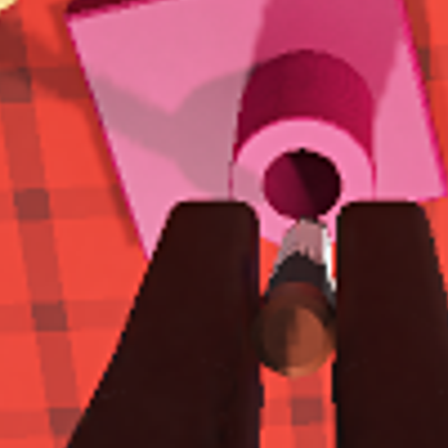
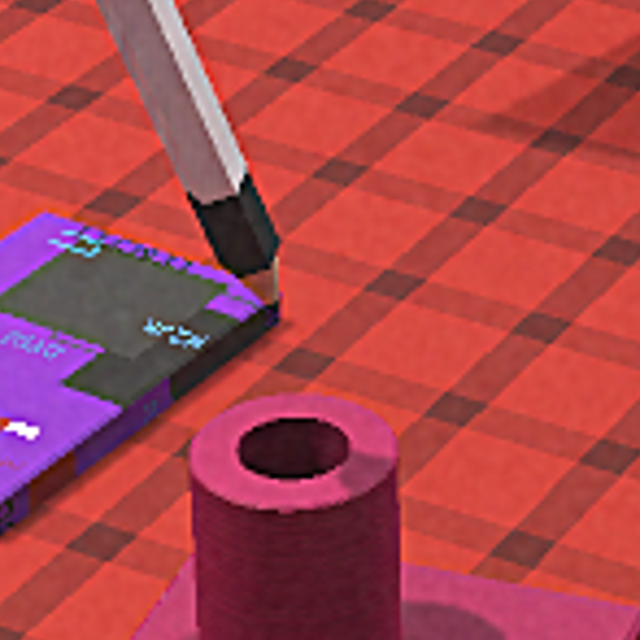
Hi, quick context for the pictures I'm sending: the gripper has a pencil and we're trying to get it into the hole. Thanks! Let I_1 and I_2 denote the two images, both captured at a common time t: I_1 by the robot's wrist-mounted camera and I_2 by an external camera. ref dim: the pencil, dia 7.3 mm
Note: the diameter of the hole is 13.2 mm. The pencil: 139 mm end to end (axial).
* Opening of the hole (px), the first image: (302, 185)
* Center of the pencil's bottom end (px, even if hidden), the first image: (309, 234)
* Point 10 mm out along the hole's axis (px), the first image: (300, 212)
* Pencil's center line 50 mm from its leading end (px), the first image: (305, 258)
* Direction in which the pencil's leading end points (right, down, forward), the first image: [-0.02, -0.10, 0.99]
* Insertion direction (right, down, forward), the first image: [0.00, -0.49, 0.87]
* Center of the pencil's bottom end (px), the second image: (276, 311)
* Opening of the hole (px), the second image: (293, 448)
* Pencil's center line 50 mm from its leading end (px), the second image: (142, 18)
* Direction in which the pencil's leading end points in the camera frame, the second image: [0.16, 0.66, 0.73]
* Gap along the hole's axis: 18.3 mm
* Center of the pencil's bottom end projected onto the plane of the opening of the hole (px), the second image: (280, 445)
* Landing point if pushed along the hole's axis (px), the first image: (311, 183)

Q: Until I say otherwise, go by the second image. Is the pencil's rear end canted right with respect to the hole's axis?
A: No

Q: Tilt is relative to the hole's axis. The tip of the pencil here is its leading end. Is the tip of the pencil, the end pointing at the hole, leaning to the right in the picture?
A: Yes

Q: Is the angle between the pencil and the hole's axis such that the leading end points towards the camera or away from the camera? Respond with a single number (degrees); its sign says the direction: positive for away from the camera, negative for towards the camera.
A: 19

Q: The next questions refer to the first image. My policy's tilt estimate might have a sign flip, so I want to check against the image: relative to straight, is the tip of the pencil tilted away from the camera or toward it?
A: The tip is tilted away from the camera.

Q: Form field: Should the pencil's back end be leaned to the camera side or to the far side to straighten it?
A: The back end should be leaned 23° to the far side.
